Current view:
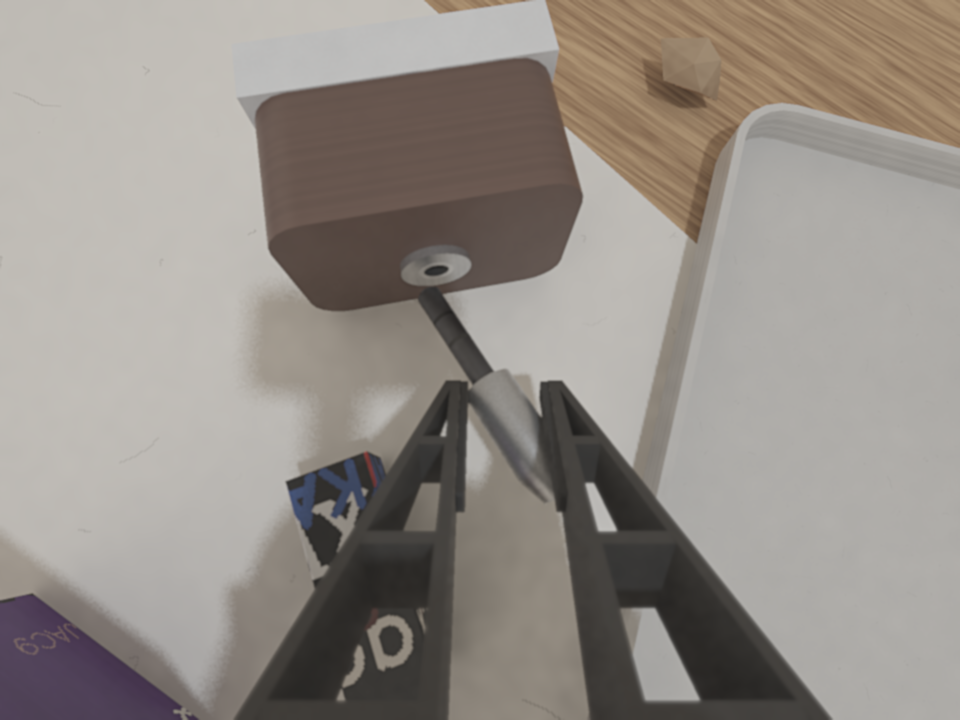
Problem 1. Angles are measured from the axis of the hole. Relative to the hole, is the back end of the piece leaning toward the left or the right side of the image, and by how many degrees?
Toward the right side, 20 degrees
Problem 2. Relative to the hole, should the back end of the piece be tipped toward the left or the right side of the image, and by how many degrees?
Toward the left side, 20 degrees
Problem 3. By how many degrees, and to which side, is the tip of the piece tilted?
20° to the left
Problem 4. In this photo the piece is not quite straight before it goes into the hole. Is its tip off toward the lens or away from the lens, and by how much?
Away from the lens, 9°
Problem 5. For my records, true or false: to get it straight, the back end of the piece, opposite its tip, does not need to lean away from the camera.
False
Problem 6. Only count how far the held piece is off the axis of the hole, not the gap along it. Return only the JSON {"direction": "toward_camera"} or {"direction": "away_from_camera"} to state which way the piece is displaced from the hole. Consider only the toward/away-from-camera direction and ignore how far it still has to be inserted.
{"direction": "away_from_camera"}
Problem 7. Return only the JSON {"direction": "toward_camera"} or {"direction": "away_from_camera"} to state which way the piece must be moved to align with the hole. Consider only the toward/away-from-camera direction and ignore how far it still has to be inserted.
{"direction": "toward_camera"}
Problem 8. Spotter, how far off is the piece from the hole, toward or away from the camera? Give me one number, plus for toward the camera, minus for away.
-2.9 mm
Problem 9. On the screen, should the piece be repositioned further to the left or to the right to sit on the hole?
It should be repositioned further to the right.
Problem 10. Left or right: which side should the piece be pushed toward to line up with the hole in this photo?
right
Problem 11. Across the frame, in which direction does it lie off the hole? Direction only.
left
